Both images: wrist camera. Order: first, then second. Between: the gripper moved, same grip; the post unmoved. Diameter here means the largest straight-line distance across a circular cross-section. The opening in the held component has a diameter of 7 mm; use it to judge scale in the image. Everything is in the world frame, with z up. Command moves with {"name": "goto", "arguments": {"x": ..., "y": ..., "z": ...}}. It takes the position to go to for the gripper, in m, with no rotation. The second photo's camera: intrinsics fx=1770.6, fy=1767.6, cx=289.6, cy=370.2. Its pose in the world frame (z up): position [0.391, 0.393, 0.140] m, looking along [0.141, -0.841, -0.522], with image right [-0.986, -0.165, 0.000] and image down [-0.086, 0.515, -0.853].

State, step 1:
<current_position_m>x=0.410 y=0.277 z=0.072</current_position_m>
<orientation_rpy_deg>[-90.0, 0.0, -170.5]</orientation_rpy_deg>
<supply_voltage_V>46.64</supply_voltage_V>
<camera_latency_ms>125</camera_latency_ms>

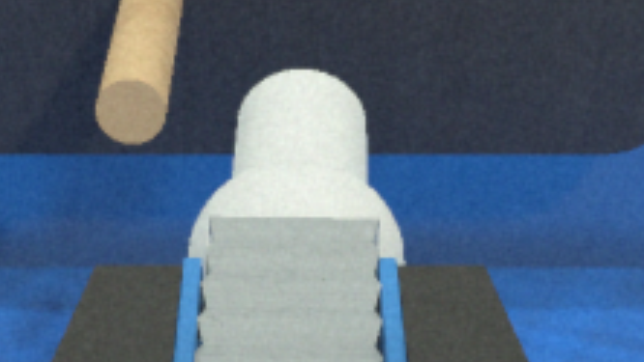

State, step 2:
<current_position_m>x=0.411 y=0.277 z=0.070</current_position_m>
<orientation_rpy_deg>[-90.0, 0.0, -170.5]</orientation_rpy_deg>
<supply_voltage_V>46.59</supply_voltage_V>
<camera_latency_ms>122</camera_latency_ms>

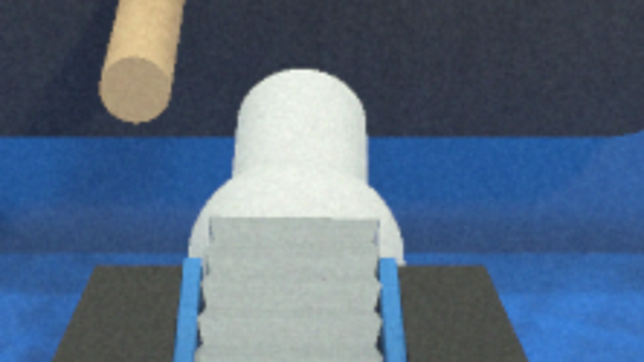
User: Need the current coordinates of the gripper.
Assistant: x=0.411 y=0.277 z=0.070
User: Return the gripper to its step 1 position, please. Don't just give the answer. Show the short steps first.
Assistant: Now at x=0.411 y=0.277 z=0.070
Move by x=-0.001 y=0.000 z=0.002
x: 0.411 - 0.001 = 0.410
y: 0.277 + 0.000 = 0.277
z: 0.070 + 0.002 = 0.072
Final answer: {"name": "goto", "arguments": {"x": 0.410, "y": 0.277, "z": 0.072}}
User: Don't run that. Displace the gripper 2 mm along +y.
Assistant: {"name": "goto", "arguments": {"x": 0.411, "y": 0.279, "z": 0.070}}
